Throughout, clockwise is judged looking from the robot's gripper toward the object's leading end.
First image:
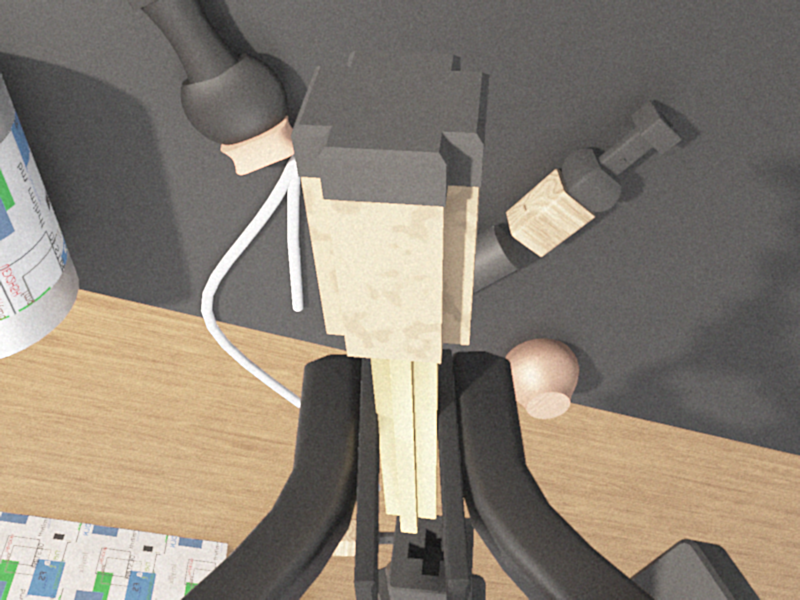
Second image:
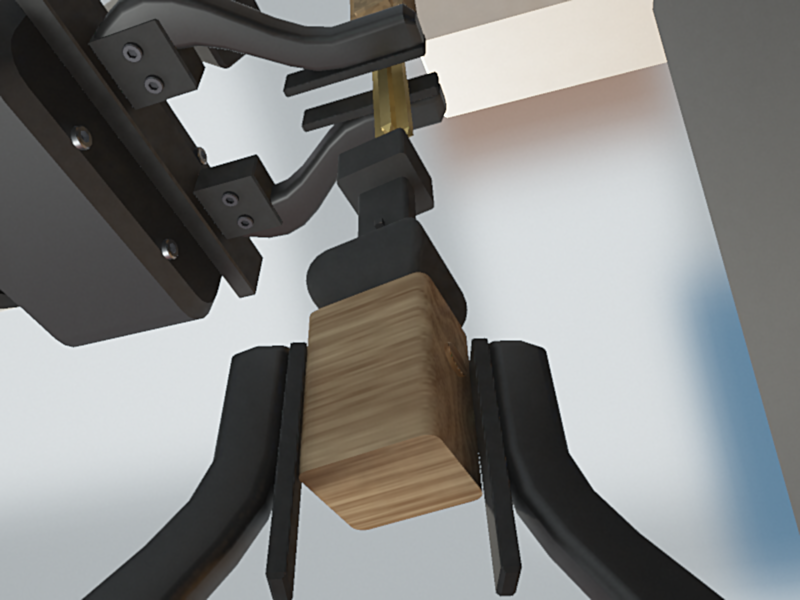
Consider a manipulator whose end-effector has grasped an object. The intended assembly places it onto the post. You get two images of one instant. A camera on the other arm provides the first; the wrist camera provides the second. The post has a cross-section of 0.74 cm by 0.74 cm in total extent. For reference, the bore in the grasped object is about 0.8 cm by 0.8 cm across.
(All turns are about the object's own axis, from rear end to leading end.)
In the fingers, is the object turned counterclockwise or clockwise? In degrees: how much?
counterclockwise, 26°
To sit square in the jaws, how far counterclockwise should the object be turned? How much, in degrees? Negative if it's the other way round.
-26
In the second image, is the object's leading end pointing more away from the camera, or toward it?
away
